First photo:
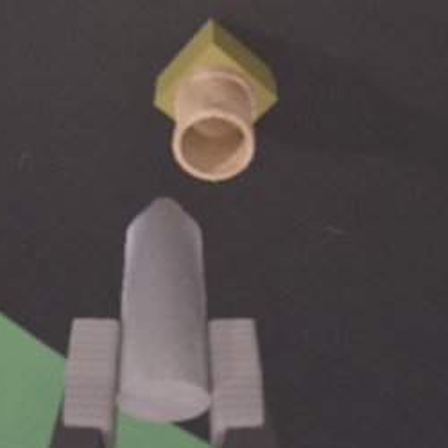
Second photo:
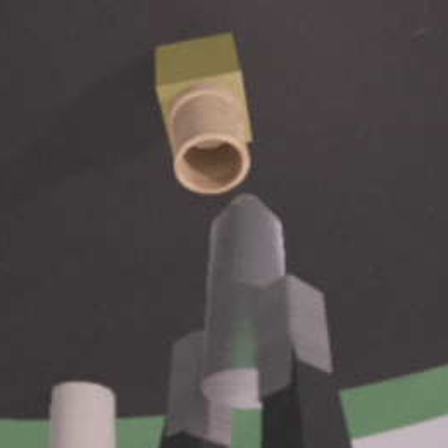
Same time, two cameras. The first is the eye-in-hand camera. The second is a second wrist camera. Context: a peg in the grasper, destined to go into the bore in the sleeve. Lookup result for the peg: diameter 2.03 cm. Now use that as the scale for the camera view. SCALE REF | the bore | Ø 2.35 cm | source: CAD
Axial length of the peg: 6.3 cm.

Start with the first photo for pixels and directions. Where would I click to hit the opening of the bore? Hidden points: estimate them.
(213, 146)
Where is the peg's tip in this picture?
(164, 207)
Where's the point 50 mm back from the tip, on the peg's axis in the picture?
(163, 351)
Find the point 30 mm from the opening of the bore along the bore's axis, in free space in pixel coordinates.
(210, 198)
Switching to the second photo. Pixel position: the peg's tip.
(246, 203)
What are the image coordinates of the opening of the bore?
(211, 165)
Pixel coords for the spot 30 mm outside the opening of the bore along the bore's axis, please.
(218, 220)
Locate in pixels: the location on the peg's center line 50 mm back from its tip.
(246, 341)
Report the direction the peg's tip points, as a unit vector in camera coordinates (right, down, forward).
[0.00, -0.53, 0.85]
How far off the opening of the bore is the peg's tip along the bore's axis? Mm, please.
34 mm
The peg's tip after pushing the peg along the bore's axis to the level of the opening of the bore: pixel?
(234, 140)
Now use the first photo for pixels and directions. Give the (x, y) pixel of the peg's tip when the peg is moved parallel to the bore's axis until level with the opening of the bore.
(174, 147)
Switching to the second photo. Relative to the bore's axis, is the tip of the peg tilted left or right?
right
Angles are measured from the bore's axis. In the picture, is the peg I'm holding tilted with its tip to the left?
No
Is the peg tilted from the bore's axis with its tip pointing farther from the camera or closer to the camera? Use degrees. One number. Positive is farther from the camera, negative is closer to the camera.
0
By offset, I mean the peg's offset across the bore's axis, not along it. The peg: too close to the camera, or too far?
Too close
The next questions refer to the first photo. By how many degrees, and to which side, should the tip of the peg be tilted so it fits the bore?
6° to the right
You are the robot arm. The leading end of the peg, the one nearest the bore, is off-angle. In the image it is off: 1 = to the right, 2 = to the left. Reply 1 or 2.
2
